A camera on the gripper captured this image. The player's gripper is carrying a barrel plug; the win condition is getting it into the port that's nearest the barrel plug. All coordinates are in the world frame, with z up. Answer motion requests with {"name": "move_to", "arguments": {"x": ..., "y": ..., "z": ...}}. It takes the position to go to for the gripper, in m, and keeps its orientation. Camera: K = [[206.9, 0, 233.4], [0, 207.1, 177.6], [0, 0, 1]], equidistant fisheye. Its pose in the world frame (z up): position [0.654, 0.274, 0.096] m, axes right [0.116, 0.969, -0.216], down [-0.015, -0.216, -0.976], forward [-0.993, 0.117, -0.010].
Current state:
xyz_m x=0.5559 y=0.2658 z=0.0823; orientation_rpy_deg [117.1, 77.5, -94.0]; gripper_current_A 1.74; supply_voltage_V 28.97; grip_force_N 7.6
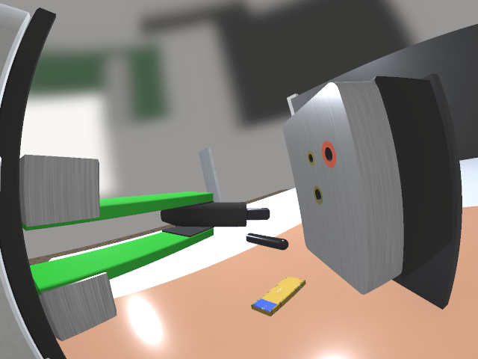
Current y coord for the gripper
0.2658

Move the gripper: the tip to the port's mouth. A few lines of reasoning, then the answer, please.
Now at x=0.5559 y=0.2658 z=0.0823
Move by x=0.0036 y=0.0249 z=0.0030
x: 0.5559 + 0.0036 = 0.5595
y: 0.2658 + 0.0249 = 0.2907
z: 0.0823 + 0.0030 = 0.0853
Final answer: {"name": "move_to", "arguments": {"x": 0.5595, "y": 0.2907, "z": 0.0853}}

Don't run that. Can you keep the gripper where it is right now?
{"name": "move_to", "arguments": {"x": 0.5559, "y": 0.2658, "z": 0.0823}}
